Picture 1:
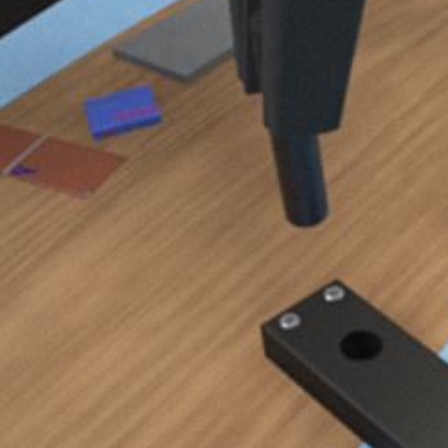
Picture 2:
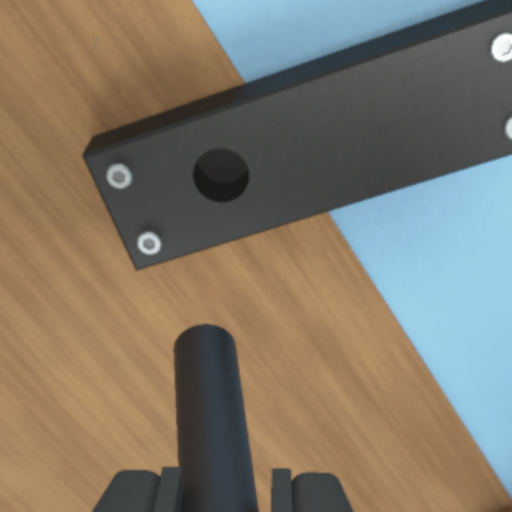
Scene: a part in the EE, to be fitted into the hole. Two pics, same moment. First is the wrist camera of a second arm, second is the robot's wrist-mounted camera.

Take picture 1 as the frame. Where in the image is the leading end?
(306, 211)
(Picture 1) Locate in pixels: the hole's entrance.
(361, 345)
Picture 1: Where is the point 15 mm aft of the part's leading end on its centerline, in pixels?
(298, 159)
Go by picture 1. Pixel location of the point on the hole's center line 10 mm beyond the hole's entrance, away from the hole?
(359, 316)
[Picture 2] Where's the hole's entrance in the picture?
(221, 175)
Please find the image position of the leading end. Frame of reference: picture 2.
(204, 349)
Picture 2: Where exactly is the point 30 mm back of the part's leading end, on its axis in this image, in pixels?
(218, 501)
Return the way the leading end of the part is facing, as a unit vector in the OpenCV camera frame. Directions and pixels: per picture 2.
[-0.10, -0.63, 0.77]
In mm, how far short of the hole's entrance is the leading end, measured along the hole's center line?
44.4 mm
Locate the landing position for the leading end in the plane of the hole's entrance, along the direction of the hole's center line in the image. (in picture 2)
(220, 227)
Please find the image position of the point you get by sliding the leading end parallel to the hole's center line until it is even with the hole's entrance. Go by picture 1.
(320, 357)
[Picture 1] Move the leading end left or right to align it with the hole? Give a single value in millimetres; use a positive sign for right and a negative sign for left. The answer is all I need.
10.0
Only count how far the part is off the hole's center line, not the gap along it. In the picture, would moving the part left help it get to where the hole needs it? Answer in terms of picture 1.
No
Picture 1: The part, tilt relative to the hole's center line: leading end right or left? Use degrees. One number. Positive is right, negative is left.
3
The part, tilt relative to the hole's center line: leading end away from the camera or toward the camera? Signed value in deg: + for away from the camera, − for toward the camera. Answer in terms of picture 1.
8
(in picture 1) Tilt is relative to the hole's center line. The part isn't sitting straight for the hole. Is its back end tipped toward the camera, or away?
Toward
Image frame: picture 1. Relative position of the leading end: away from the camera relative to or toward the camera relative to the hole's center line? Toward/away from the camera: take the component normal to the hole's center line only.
Toward
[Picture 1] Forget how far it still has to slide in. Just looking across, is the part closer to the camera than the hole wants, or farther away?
closer
